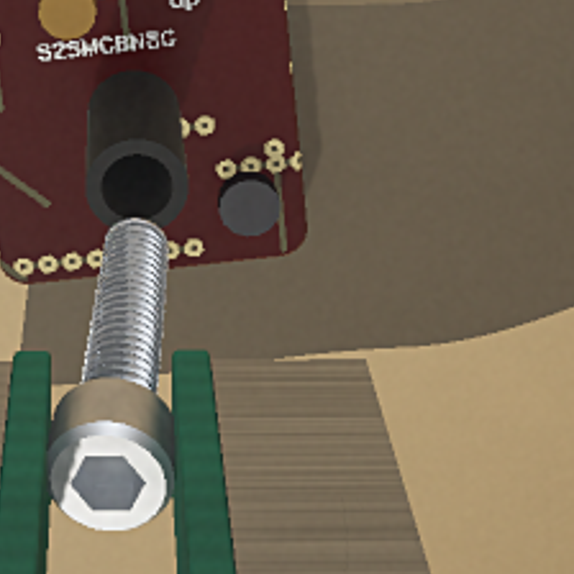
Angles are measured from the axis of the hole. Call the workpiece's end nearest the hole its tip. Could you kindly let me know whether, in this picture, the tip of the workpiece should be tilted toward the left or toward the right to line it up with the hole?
The tip should be tilted toward the left.

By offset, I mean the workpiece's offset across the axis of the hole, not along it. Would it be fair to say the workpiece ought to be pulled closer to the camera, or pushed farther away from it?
pushed

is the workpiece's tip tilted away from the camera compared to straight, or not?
no

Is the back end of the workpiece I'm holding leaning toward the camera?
No.

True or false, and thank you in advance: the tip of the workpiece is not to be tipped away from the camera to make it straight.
False
